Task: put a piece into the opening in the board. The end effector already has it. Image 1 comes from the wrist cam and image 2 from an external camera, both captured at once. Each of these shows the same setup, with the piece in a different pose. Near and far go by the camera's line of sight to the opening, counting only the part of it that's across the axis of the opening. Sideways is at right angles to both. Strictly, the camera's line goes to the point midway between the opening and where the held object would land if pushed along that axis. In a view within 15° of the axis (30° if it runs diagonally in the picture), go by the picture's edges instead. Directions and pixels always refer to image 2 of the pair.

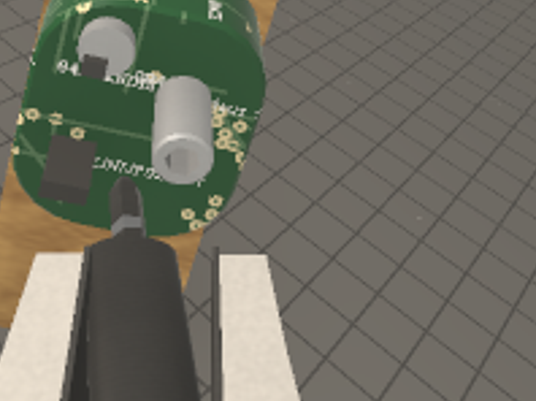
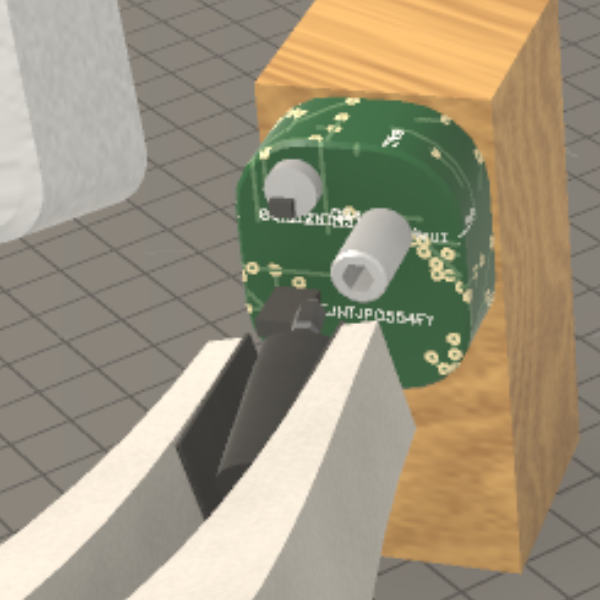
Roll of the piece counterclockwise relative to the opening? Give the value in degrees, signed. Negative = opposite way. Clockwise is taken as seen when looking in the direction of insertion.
1

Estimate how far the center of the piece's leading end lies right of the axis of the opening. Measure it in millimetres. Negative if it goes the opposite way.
-3
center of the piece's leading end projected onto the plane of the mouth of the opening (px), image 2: [314, 303]
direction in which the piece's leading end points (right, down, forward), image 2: [0.19, -0.47, 0.86]

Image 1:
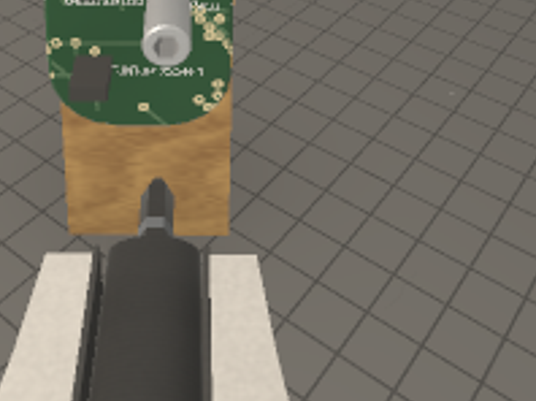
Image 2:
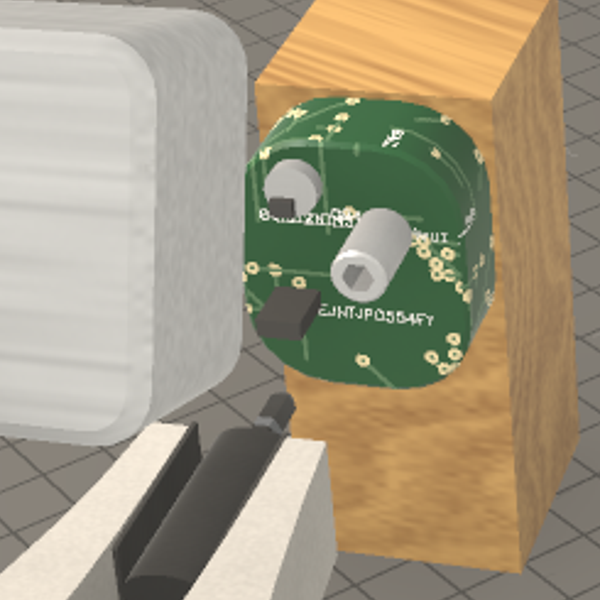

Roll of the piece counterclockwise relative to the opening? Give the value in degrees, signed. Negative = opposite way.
0

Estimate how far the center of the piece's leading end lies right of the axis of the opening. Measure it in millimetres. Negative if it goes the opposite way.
0
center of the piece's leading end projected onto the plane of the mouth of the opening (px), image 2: [357, 278]
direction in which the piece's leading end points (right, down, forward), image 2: [0.34, -0.47, 0.82]

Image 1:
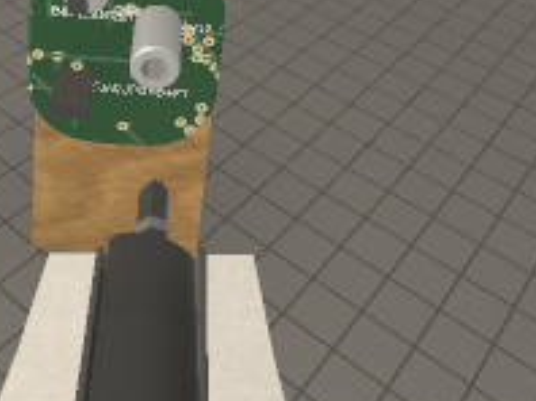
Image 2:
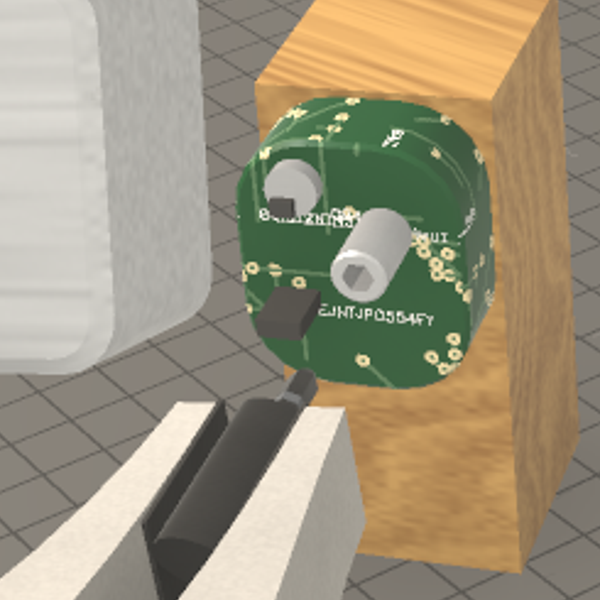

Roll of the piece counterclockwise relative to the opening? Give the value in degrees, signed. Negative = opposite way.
-18

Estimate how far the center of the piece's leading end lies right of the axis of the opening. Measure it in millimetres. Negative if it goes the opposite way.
1
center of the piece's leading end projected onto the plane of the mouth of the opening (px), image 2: [366, 277]
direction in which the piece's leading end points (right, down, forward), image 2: [0.33, -0.45, 0.83]

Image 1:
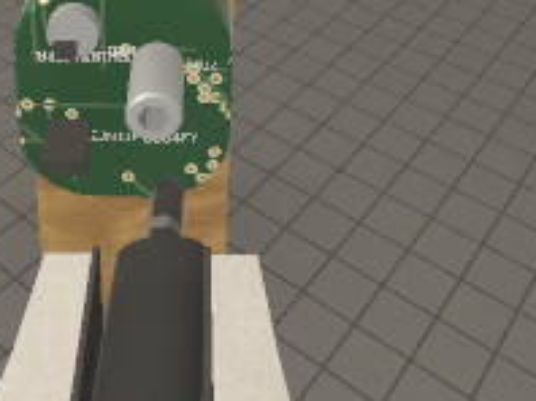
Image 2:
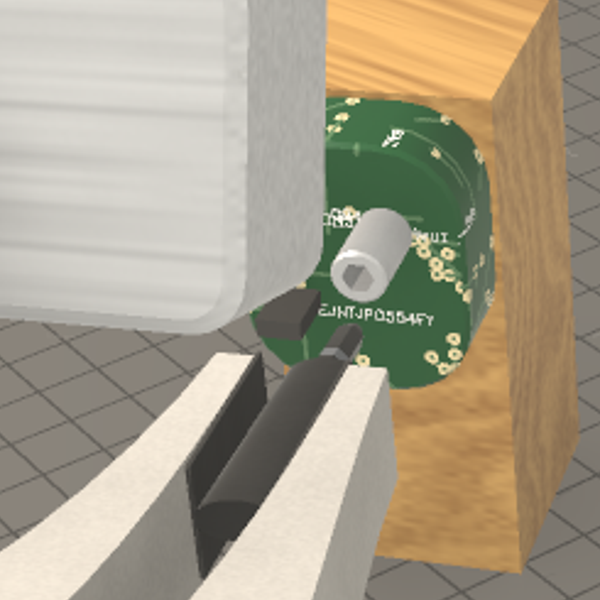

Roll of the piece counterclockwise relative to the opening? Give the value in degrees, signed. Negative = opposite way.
13

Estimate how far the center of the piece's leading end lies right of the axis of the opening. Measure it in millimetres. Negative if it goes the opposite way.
3
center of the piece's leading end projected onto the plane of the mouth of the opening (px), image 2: [375, 292]
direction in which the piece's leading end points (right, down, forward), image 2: [0.38, -0.50, 0.78]

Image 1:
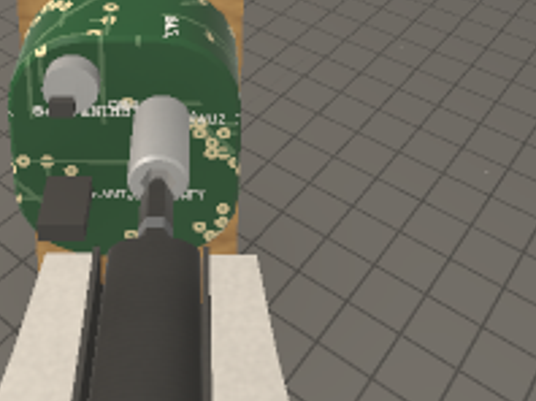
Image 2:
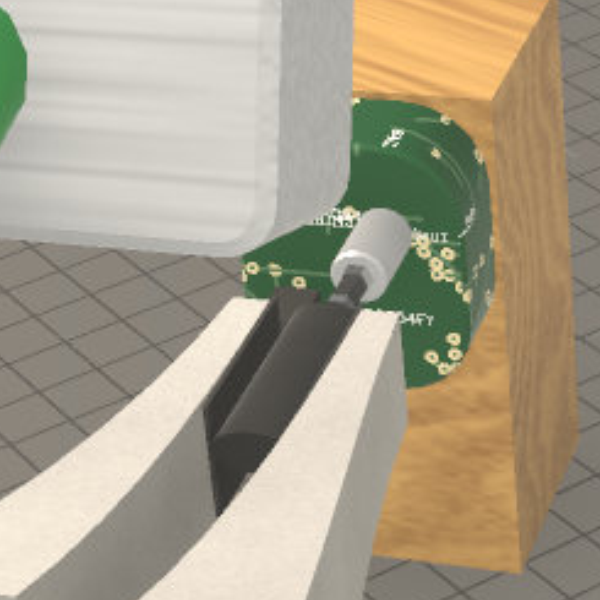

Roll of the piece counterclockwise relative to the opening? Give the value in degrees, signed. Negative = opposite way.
0

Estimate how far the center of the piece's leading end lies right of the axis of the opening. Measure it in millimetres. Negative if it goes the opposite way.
0
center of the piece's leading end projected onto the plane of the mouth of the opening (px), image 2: [358, 277]
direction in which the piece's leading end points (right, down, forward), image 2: [0.34, -0.47, 0.82]

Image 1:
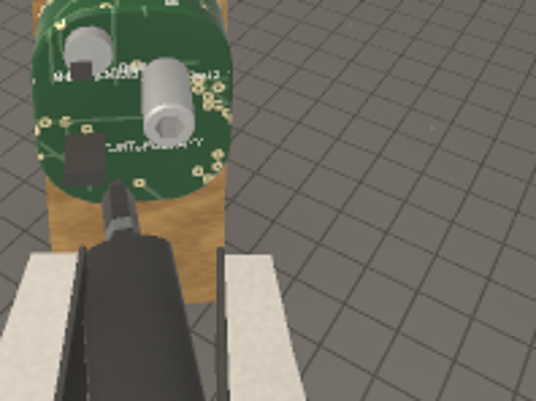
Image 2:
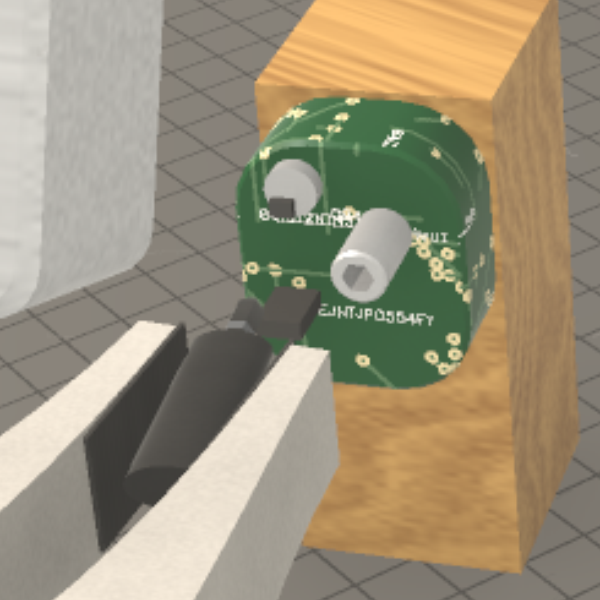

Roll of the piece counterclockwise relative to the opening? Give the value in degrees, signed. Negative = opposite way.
1

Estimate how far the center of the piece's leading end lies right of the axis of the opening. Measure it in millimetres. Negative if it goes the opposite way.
-10
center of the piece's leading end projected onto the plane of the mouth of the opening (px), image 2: [298, 233]
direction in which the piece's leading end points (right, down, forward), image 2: [0.24, -0.46, 0.85]
